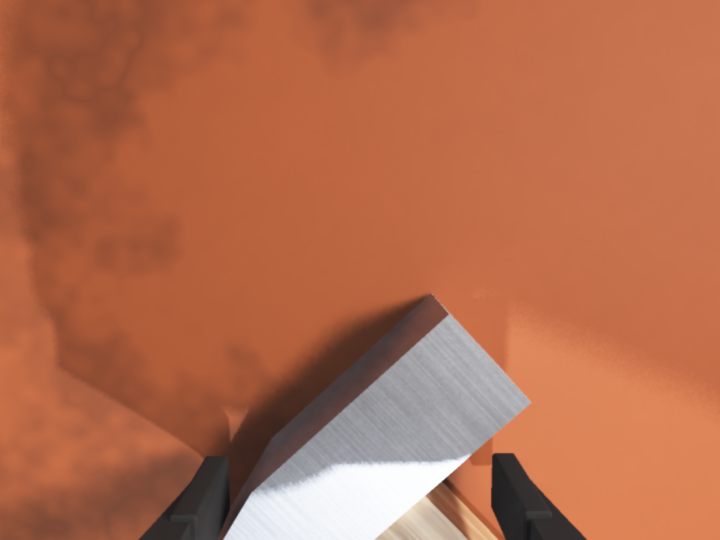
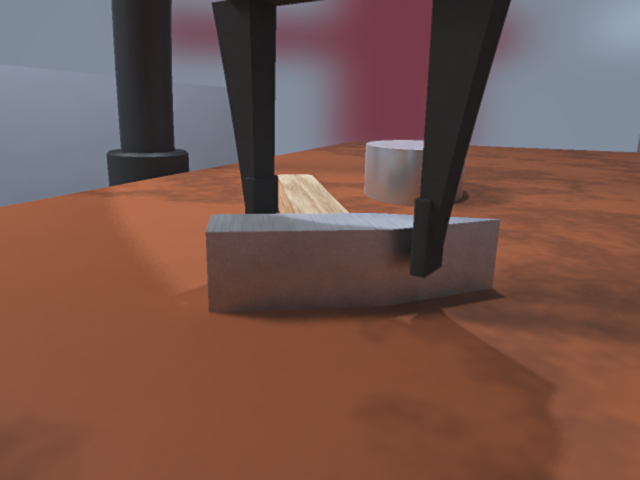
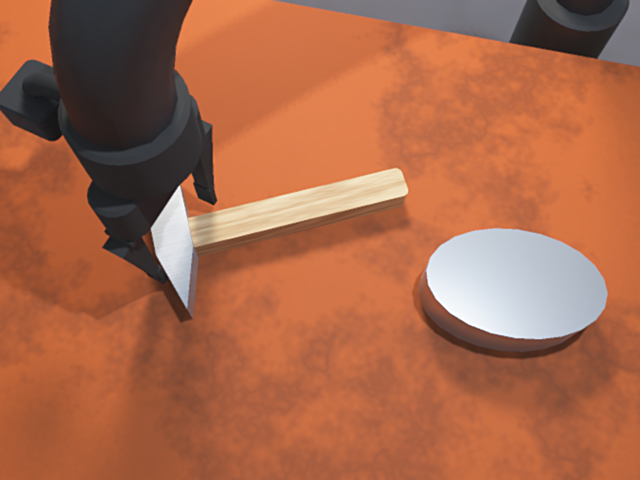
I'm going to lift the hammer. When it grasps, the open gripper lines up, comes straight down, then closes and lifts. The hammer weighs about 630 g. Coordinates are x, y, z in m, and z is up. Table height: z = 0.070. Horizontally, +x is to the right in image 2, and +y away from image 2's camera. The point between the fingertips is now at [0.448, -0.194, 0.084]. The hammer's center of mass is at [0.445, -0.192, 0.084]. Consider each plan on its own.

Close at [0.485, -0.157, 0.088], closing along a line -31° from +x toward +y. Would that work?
No.

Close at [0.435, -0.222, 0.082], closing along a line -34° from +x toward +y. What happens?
A finger hits the hammer on the way in.
